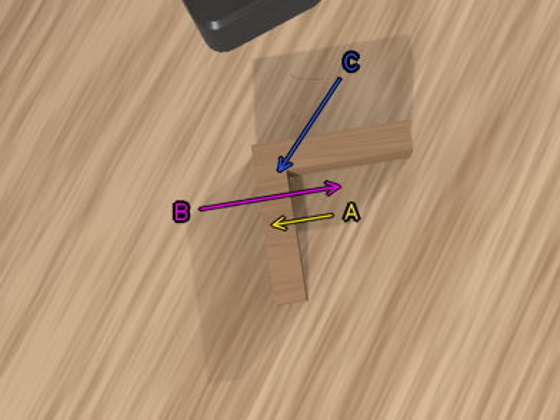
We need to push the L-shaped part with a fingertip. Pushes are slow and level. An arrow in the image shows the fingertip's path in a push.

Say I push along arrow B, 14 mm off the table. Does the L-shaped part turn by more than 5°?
No
